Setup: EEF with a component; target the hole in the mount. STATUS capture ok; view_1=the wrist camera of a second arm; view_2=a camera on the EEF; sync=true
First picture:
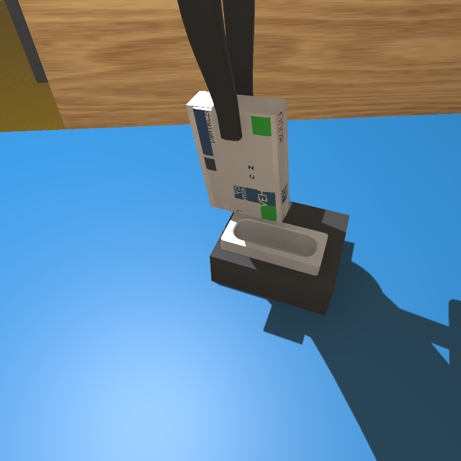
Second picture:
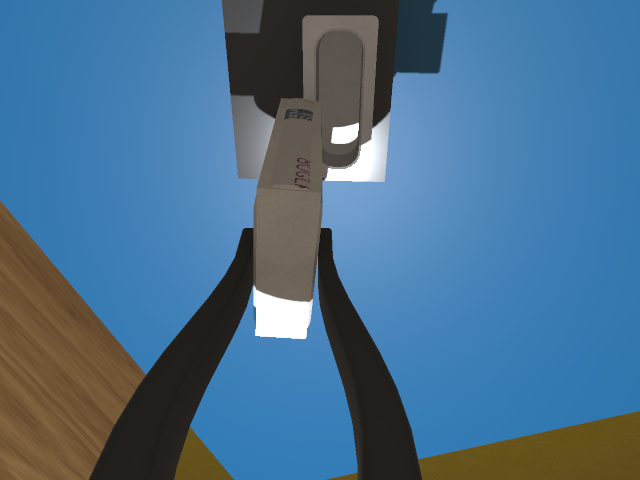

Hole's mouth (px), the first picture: (274, 236)
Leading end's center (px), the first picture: (249, 206)
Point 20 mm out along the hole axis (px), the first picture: (277, 217)
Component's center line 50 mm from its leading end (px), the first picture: (242, 155)
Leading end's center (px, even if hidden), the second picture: (297, 159)
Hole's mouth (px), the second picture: (338, 104)
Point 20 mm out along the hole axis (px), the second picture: (337, 111)
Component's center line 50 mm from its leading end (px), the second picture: (291, 209)
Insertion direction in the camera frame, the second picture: [0.06, -0.46, 0.88]
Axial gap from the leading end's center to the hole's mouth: 4.8 mm
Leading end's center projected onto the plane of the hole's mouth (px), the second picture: (298, 157)
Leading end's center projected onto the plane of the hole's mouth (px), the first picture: (249, 211)
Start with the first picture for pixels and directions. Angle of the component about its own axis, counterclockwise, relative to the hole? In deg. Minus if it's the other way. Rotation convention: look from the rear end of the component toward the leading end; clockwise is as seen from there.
-5
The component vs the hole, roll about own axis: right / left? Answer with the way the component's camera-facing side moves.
Left
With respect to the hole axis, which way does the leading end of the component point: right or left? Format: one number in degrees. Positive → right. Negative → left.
7
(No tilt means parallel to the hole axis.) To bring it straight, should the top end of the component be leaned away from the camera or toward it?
Lean it 2 degrees away from the camera.
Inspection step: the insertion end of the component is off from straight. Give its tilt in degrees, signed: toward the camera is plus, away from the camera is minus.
-2°
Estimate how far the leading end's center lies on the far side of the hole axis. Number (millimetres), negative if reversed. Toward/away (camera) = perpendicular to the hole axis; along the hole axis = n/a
25.9
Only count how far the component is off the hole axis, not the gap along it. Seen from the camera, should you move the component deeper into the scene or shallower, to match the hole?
Shallower
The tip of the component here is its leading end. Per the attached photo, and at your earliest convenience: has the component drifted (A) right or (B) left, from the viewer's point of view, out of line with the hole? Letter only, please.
B
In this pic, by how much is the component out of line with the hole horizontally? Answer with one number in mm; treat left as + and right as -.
+21.2 mm
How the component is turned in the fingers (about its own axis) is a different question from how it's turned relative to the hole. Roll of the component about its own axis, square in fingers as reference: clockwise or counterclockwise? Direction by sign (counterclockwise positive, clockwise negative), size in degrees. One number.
-5
